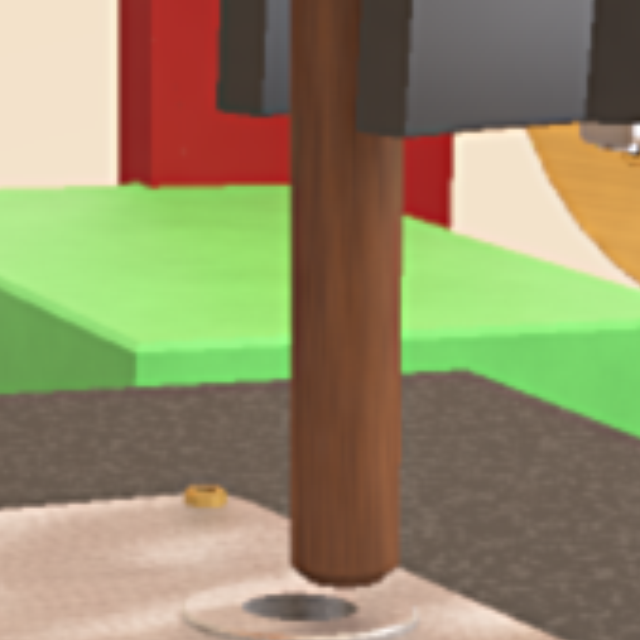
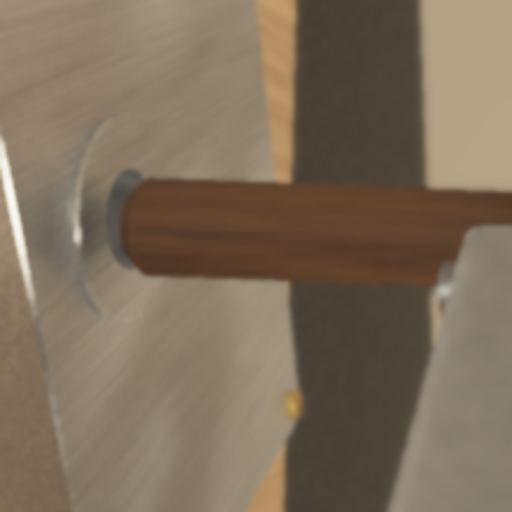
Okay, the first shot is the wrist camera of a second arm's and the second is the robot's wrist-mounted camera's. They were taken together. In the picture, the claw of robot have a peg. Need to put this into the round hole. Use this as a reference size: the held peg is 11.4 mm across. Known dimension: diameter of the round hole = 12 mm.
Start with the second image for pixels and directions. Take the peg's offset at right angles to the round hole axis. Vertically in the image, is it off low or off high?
Low

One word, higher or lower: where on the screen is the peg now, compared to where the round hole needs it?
lower

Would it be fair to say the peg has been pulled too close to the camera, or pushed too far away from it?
pulled

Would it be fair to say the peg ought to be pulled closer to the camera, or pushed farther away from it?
pushed

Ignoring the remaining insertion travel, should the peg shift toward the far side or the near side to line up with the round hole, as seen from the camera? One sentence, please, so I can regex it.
It should shift toward the far side.
